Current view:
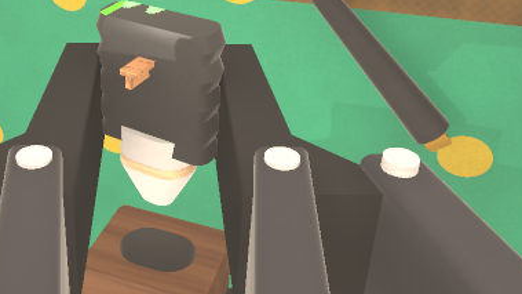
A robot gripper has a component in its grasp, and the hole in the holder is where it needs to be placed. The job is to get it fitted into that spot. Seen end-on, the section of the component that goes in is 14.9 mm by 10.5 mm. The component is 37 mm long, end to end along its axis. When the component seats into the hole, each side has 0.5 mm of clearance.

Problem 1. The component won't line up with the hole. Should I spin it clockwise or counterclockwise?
Spin it 10° counterclockwise.

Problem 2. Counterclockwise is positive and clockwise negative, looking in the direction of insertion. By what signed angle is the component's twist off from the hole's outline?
-10°

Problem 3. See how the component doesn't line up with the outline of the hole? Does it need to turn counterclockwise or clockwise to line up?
counterclockwise

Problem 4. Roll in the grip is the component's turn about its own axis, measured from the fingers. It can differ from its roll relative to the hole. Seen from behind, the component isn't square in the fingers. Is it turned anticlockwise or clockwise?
clockwise

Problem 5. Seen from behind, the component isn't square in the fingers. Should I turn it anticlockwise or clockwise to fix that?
anticlockwise

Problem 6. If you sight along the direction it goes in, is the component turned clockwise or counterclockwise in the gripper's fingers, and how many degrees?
Clockwise, 32 degrees
